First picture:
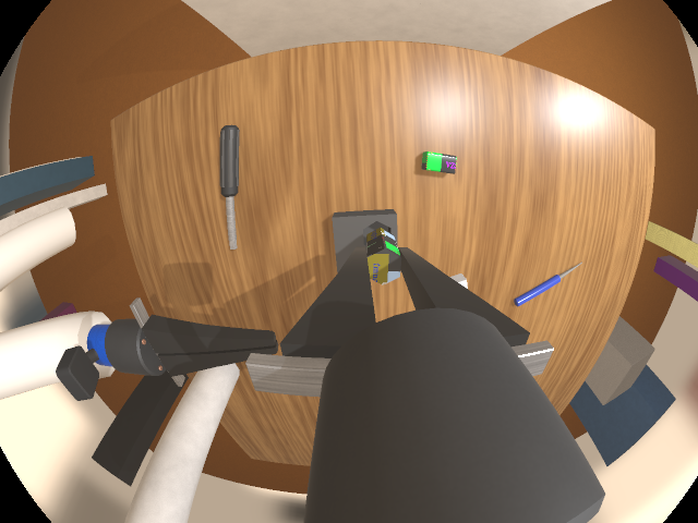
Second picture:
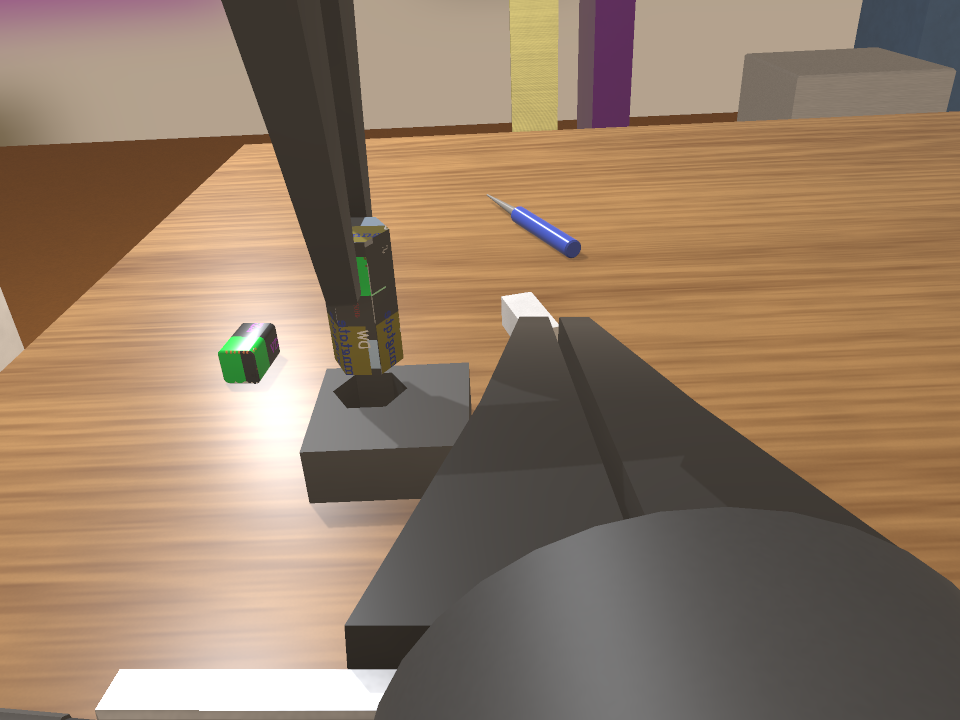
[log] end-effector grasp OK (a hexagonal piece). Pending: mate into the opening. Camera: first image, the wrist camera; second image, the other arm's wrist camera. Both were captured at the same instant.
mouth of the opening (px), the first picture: [377, 236]
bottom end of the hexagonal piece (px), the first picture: [379, 242]
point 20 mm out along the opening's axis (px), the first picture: [379, 243]
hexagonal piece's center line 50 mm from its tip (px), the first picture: [383, 265]
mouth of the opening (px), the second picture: [370, 389]
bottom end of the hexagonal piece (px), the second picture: [369, 358]
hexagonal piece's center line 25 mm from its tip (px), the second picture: [361, 301]
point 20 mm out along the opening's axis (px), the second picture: [364, 345]
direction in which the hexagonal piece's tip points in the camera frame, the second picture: [0.04, 0.85, 0.52]
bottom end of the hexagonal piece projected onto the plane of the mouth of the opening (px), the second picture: [373, 388]
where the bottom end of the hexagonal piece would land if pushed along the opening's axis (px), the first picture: [378, 237]

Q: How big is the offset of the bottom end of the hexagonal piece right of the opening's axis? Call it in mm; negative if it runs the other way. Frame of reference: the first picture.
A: 0.7

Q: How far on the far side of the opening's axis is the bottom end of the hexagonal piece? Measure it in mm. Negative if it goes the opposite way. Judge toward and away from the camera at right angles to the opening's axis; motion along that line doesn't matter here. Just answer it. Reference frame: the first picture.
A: 1.3

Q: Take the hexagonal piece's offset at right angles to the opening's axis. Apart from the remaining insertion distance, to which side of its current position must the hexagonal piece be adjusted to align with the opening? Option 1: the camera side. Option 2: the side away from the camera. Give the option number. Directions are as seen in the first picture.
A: 1

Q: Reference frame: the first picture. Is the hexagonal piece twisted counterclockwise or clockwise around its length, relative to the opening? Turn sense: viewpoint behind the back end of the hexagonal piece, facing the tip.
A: clockwise

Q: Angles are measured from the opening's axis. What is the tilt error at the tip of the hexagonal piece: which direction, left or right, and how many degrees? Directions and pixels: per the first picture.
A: Right, 2°

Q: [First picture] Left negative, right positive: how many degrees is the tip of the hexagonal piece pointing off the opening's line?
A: 2°
